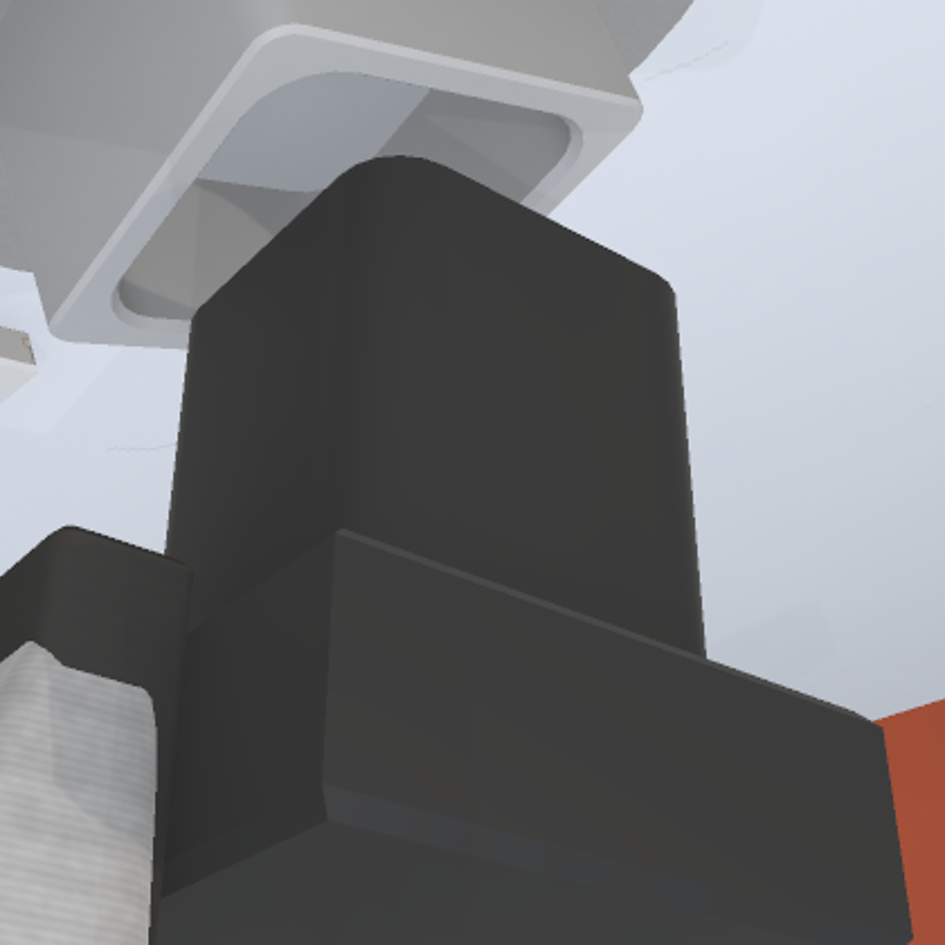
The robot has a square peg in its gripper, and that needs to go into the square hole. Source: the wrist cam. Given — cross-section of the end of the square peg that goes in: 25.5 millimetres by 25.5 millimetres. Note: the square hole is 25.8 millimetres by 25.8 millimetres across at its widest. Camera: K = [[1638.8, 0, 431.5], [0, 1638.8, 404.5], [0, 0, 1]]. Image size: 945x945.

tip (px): (429, 319)
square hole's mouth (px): (349, 225)
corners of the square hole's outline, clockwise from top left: (289, 67), (600, 130), (394, 343), (97, 321)
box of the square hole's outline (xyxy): [97, 67, 600, 343]
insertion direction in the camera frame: [-0.33, -0.84, 0.43]
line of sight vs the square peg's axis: 54°
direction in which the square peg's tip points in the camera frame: [0.01, -0.84, 0.55]
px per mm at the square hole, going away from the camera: 7.9
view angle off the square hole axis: 58°
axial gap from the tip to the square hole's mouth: 8.4 mm
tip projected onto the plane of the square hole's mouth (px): (389, 217)
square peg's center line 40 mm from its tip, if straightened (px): (662, 909)
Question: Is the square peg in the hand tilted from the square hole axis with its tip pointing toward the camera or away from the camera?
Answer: away
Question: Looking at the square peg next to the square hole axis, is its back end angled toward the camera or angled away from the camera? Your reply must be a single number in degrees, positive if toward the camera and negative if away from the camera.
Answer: +10
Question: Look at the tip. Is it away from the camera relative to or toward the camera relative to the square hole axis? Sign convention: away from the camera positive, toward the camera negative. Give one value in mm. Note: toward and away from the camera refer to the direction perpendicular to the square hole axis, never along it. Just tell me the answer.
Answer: +0.9
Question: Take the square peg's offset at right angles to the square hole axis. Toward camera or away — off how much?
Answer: 0.9 mm away from the camera.
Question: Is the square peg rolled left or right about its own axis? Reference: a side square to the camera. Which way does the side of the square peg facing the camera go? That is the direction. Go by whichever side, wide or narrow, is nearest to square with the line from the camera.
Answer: right
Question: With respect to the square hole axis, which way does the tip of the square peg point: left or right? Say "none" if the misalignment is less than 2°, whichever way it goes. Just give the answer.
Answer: right
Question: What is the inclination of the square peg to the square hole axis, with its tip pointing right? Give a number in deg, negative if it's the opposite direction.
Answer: +18
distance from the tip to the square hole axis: 2.9 mm
